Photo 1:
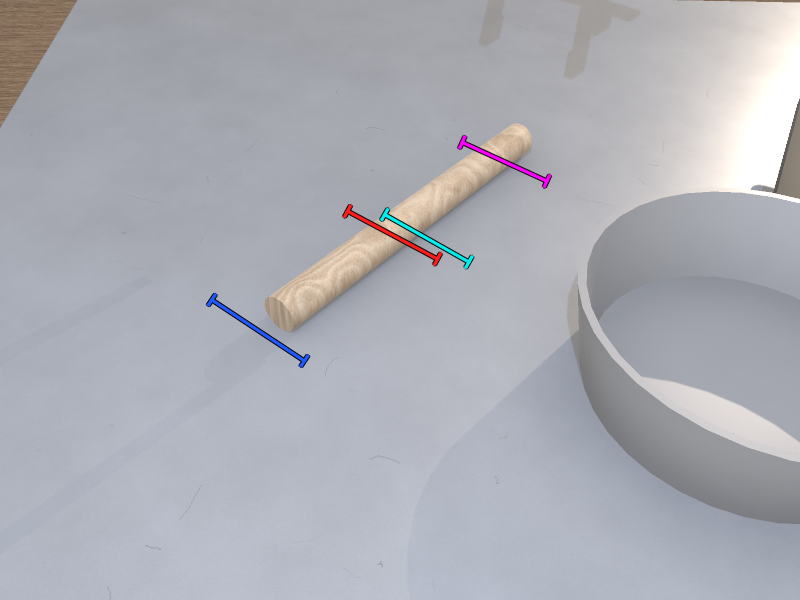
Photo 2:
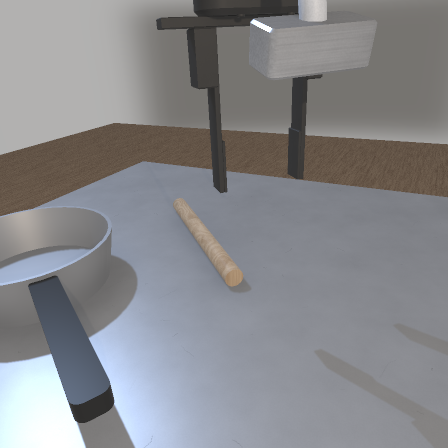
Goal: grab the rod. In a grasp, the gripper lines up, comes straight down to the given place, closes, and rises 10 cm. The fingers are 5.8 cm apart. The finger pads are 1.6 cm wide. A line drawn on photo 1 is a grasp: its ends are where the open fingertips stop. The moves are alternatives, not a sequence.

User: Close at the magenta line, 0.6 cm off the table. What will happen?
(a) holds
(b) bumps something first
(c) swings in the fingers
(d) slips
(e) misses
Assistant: a

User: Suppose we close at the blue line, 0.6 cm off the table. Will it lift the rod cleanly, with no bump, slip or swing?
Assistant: No.
